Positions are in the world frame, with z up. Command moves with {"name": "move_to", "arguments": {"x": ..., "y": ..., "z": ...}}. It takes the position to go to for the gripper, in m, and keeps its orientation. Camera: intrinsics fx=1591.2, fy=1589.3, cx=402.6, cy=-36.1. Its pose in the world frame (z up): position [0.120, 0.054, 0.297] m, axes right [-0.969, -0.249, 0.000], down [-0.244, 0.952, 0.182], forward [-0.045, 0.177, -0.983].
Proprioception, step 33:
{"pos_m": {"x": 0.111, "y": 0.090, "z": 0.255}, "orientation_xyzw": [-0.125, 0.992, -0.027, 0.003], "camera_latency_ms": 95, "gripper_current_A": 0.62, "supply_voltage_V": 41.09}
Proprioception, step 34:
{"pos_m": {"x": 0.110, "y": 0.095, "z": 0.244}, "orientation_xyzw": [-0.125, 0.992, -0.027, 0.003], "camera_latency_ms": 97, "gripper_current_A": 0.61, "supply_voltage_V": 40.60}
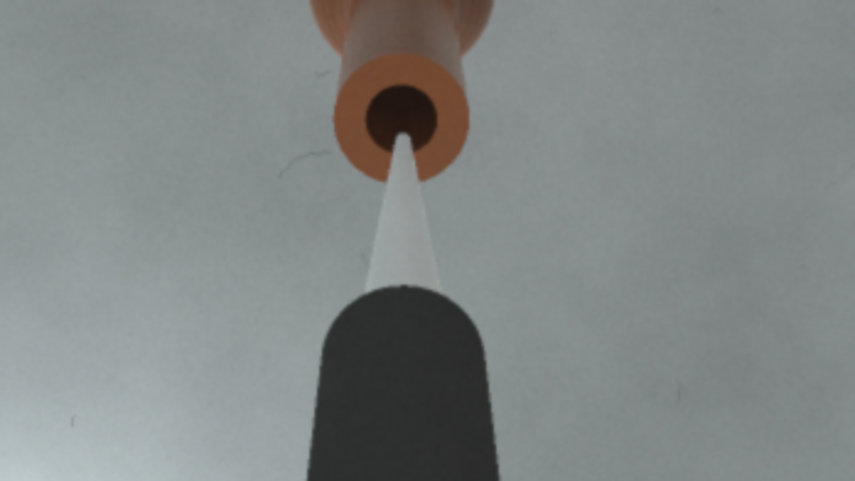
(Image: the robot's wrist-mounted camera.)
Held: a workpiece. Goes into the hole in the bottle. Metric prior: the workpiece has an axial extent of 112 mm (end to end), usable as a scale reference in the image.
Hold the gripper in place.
{"name": "move_to", "arguments": {"x": 0.110, "y": 0.095, "z": 0.244}}
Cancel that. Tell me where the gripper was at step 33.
{"x": 0.111, "y": 0.090, "z": 0.255}
